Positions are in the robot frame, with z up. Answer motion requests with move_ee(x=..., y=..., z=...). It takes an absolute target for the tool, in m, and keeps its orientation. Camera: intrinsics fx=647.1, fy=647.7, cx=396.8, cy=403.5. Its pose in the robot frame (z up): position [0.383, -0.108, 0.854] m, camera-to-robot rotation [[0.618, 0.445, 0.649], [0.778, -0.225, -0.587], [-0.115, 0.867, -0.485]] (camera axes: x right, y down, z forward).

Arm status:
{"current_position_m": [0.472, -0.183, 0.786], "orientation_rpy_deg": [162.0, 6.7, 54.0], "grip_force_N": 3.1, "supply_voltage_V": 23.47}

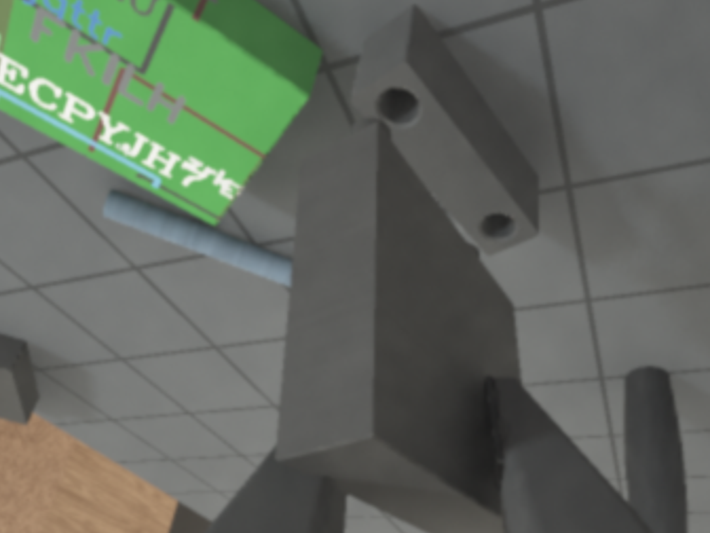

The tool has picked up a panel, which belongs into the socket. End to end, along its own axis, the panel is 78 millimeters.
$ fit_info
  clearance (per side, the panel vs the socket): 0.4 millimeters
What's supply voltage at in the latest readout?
23.47 V
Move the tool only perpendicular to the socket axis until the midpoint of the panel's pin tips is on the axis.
move_ee(x=0.480, y=-0.180, z=0.786)
